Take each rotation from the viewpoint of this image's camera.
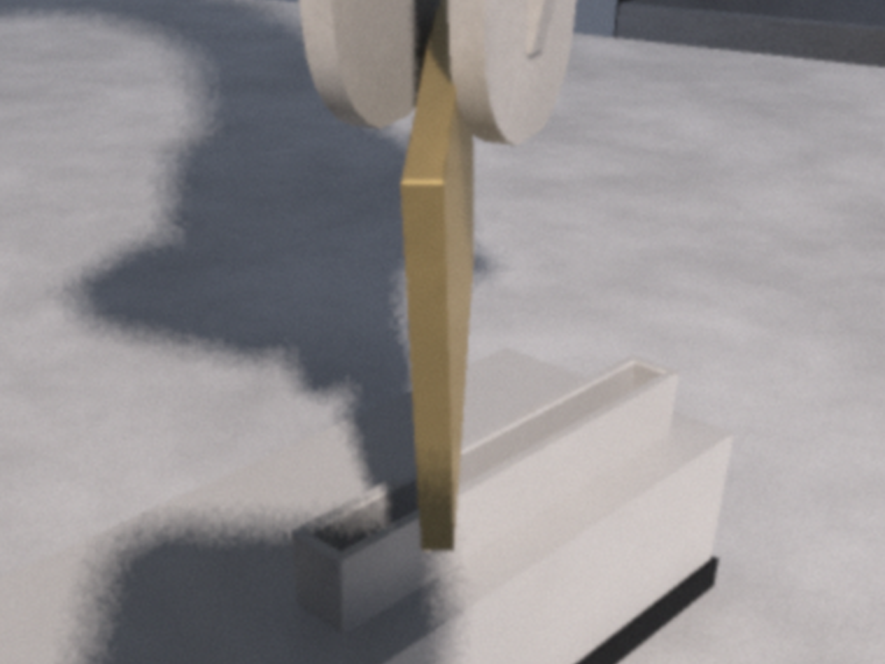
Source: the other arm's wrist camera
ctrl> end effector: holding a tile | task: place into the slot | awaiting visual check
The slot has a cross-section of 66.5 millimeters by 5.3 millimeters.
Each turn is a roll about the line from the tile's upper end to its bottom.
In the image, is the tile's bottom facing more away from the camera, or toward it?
away

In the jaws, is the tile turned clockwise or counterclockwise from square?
counterclockwise

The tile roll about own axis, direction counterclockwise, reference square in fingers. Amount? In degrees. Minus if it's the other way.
24
